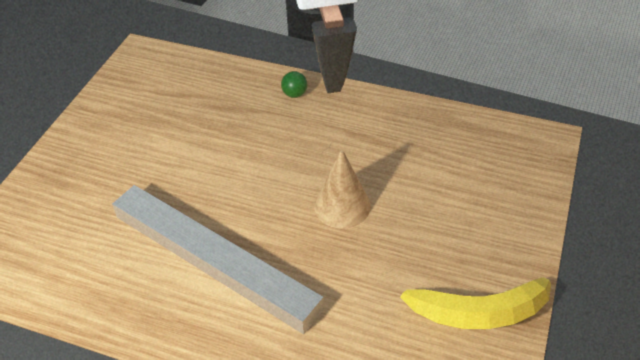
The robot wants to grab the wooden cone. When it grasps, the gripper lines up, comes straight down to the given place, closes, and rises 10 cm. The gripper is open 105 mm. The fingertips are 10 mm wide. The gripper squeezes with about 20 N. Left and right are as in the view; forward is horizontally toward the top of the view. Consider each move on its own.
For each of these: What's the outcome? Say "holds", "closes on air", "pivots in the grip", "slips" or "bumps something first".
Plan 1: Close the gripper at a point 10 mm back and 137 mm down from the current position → closes on air
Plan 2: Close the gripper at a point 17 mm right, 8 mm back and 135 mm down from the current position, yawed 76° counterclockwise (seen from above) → holds
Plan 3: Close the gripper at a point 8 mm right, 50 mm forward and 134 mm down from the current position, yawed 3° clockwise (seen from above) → bumps something first
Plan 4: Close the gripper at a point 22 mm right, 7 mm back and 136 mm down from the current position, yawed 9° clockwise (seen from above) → holds
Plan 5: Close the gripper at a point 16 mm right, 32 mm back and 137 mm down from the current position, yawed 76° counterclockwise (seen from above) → closes on air
